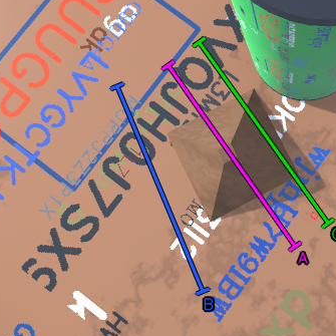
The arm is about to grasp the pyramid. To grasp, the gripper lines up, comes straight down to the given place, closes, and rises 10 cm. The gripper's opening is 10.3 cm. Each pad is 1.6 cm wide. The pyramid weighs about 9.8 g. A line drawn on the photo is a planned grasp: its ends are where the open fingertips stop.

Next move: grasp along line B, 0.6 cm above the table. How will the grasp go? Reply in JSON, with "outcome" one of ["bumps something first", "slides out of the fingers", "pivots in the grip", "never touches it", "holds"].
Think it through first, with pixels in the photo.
Open fingertips: [117, 86] and [202, 291]
Way in: clear.
Between the pads: nothing. They close 1.1 cm to the side of it.
Answer: {"outcome": "never touches it"}
